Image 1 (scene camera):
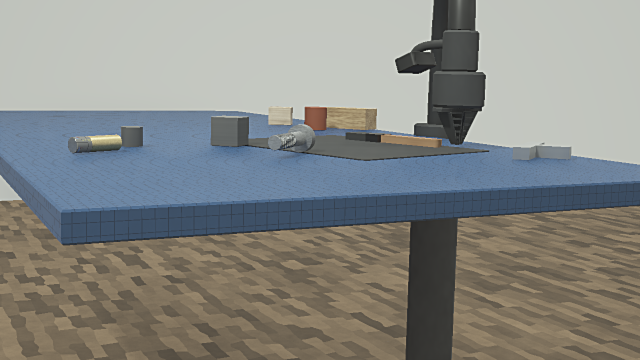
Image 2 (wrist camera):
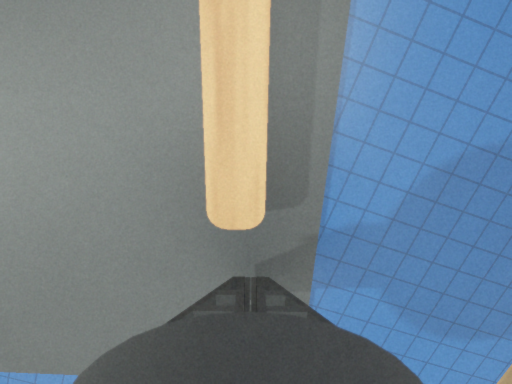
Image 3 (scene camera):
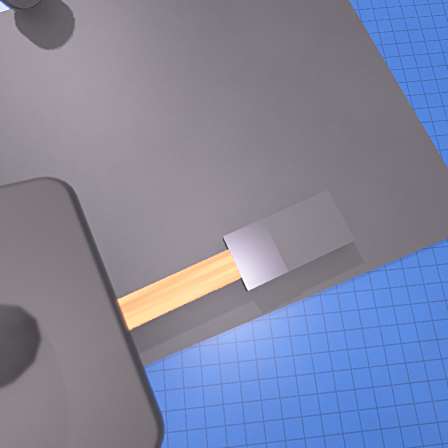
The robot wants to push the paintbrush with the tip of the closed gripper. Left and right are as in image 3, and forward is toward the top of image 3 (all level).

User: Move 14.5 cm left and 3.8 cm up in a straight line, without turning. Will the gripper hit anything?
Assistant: No
